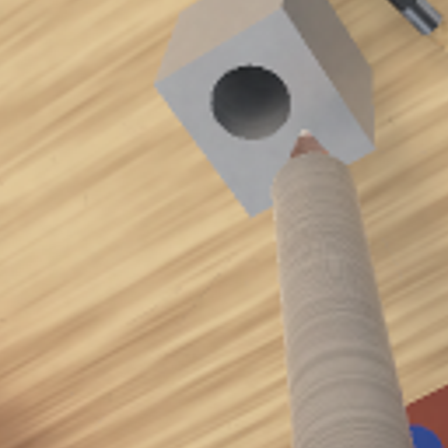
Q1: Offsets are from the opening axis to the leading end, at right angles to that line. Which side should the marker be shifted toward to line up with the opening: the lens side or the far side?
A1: the lens side
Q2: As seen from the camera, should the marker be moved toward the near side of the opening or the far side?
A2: near
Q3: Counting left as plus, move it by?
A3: 12.7 mm
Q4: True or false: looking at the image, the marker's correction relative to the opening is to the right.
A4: False
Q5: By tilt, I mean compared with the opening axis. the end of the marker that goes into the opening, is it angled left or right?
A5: left
